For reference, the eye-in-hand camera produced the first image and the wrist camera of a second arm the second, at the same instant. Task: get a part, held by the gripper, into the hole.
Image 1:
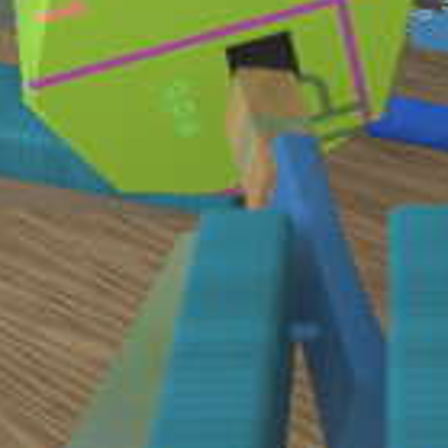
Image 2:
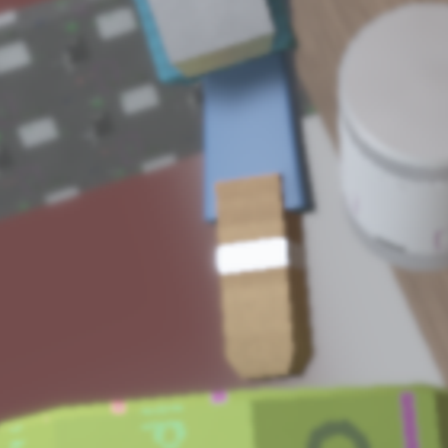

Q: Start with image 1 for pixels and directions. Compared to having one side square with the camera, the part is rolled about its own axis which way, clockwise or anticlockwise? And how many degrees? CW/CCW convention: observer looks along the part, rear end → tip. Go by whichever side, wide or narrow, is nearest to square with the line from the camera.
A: Clockwise, 27.0°

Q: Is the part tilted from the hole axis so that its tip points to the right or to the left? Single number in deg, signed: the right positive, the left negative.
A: -0.4

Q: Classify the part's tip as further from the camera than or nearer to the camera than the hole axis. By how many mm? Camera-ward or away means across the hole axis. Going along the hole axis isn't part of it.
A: Further, 0.4 mm

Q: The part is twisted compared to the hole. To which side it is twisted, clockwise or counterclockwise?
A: Clockwise

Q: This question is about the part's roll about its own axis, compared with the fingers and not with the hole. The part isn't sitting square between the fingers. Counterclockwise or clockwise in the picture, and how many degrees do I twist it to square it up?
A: Counterclockwise, 16.9°
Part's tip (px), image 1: (255, 85)
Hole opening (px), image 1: (263, 64)
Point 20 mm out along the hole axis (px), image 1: (305, 192)
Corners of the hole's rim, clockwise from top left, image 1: (223, 47), (289, 28), (302, 81), (237, 100)
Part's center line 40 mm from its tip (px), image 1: (355, 387)
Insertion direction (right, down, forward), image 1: [-0.21, -0.46, 0.86]
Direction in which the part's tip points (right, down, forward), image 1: [-0.22, -0.46, 0.86]
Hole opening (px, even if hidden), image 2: (268, 407)
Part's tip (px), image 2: (272, 377)
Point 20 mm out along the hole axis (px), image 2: (250, 179)
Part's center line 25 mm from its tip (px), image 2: (251, 96)
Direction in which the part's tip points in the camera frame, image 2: [0.07, 0.96, -0.26]
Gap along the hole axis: 2.3 mm
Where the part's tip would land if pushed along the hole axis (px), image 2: (275, 405)
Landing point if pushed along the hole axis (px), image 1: (251, 72)

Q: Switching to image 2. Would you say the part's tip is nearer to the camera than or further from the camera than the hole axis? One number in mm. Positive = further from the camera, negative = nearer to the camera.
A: -1.3
